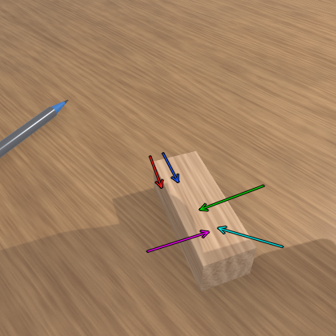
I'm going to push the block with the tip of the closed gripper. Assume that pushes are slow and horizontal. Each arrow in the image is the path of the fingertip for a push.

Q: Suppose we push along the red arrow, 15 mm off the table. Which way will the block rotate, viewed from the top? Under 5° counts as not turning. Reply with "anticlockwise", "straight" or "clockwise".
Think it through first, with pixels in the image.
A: The push goes from (150, 156) to (161, 187).
In the image, it goes mostly down.
The center of mass is at (198, 213).
The push's line passes left of the center of mass.
Pushing down, left of the center of mass, turns it counterclockwise.
Answer: anticlockwise
